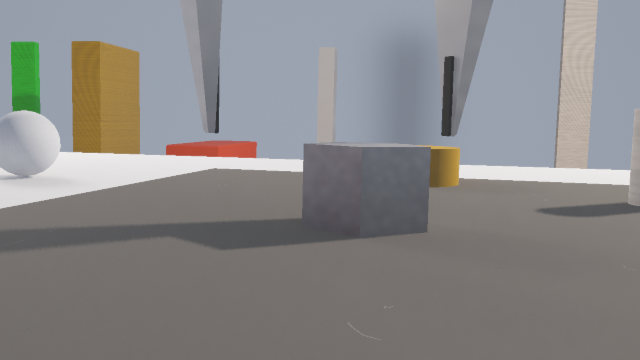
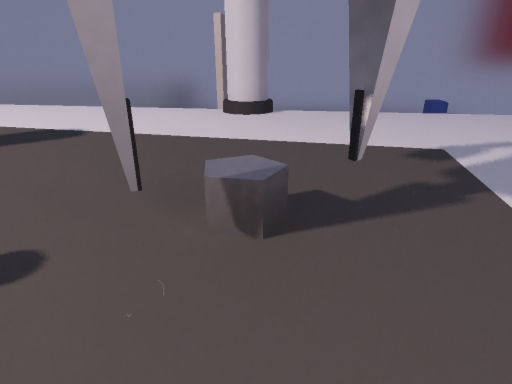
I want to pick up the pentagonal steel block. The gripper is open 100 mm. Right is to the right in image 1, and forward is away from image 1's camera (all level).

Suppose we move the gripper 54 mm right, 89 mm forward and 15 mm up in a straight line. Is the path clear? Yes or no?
Yes
